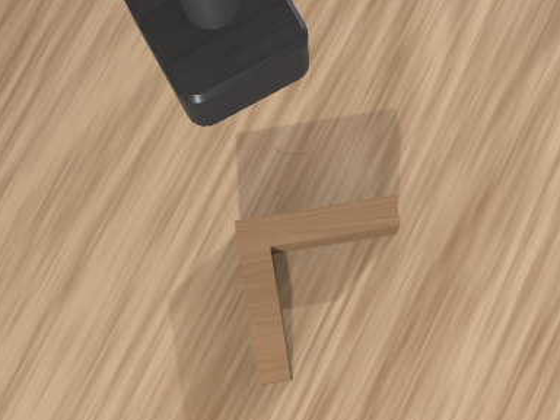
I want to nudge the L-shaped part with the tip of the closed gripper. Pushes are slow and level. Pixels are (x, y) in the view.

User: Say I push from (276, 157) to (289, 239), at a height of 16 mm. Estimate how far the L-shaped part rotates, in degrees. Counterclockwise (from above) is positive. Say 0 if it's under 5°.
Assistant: 0
